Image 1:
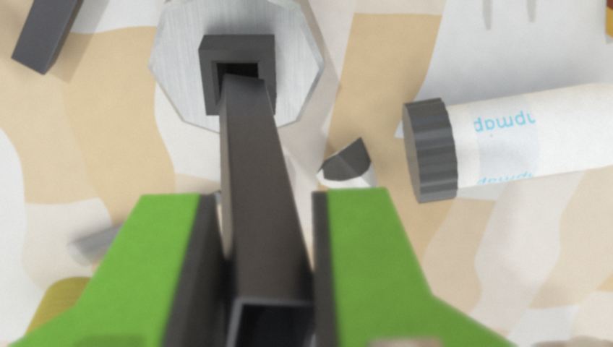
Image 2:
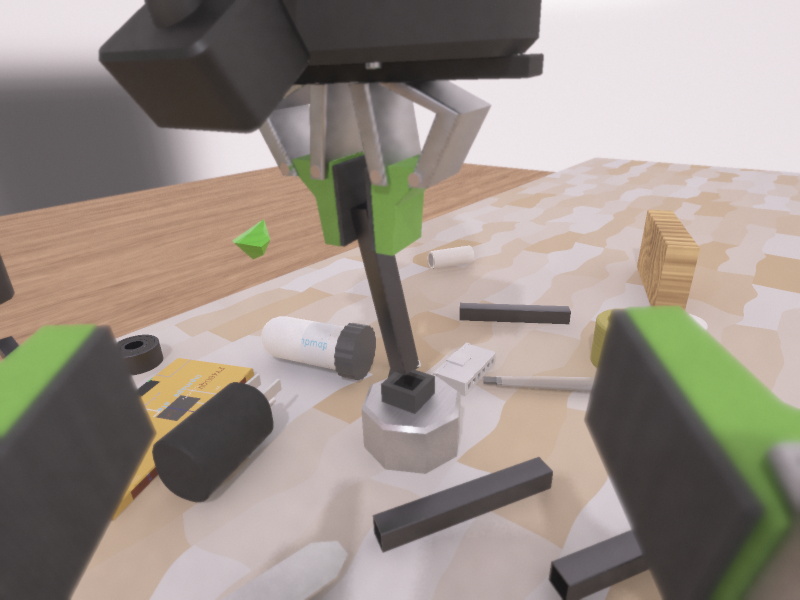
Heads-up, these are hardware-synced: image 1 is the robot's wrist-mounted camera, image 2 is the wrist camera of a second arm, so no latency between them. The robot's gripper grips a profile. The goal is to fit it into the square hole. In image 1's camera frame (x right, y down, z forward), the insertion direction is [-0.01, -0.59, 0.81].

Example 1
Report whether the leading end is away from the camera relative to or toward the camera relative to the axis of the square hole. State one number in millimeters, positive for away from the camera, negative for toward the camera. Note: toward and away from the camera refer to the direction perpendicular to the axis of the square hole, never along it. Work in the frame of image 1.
-0.4
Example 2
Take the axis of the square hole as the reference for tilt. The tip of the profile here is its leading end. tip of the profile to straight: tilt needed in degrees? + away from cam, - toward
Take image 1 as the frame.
-8°
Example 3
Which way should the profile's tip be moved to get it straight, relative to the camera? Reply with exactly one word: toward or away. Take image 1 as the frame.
toward
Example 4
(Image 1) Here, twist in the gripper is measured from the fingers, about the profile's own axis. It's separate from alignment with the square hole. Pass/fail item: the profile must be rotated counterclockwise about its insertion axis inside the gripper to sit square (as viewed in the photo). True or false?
True
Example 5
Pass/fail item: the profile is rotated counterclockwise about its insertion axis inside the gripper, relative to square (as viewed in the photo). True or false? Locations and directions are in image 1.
False
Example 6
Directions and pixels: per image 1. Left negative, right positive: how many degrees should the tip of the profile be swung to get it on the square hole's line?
6°
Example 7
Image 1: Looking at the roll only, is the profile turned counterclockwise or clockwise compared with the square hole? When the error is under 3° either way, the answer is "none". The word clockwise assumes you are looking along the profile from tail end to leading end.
Clockwise
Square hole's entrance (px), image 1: (238, 83)
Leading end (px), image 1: (241, 96)
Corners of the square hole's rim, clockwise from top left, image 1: (215, 64), (257, 64), (259, 102), (219, 102)
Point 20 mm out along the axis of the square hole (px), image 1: (230, 124)
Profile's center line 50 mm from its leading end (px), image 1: (256, 208)
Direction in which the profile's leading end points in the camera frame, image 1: [-0.15, -0.49, 0.86]
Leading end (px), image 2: (404, 366)
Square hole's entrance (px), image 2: (408, 380)
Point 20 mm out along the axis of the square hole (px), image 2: (407, 342)
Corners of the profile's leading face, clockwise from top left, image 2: (389, 369), (404, 358), (420, 364), (405, 375)
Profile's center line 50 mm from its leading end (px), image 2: (381, 267)
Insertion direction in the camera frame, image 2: [0.03, 0.91, 0.42]
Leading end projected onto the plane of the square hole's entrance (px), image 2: (405, 379)
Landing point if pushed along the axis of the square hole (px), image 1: (244, 83)
